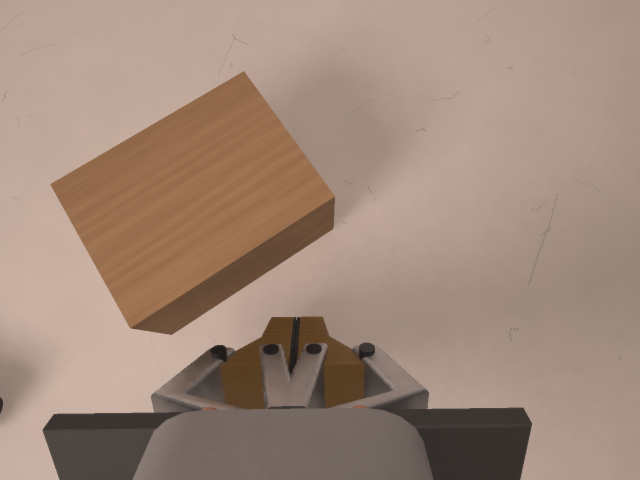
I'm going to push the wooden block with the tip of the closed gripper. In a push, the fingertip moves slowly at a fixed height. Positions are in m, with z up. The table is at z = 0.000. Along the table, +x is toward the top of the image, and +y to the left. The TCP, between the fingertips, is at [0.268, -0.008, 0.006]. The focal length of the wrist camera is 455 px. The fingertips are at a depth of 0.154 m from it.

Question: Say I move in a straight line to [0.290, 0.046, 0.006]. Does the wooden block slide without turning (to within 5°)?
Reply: No.
